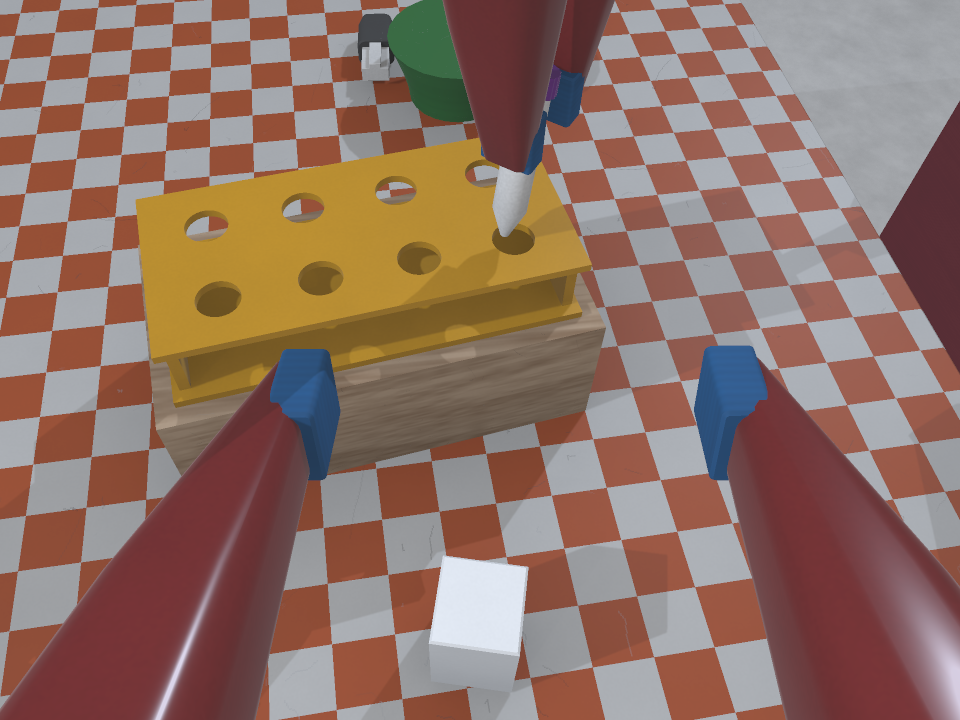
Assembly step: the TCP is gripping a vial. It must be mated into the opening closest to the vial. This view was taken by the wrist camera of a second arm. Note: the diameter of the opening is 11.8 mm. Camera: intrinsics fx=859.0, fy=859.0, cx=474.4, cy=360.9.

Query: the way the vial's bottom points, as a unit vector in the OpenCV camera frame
[-0.14, 0.74, 0.66]
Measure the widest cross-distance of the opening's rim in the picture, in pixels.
43
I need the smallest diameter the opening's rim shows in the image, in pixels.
32
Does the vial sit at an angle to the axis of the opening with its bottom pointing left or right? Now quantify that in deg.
5.8° left
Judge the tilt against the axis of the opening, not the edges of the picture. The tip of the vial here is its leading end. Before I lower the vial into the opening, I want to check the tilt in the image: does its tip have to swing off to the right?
Yes
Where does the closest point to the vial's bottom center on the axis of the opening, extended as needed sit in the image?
[514, 230]
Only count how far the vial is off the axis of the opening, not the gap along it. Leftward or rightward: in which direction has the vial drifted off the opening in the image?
Leftward
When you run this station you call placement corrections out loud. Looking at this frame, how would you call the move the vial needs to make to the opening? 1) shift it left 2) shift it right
2
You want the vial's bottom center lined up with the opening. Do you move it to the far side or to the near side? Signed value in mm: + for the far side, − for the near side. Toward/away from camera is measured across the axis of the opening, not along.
1.9
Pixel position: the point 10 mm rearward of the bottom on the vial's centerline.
[510, 202]
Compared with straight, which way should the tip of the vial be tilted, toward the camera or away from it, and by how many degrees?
Away from the camera, 13.5°
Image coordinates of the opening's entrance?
[513, 238]
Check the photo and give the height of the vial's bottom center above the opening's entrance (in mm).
3.3
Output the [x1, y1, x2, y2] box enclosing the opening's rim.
[491, 223, 535, 254]
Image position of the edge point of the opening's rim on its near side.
[512, 254]
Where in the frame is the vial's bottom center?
[504, 234]
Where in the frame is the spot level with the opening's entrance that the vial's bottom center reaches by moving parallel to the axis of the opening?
[503, 243]
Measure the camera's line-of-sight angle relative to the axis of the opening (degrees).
43.2
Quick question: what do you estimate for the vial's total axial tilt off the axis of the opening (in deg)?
14.7
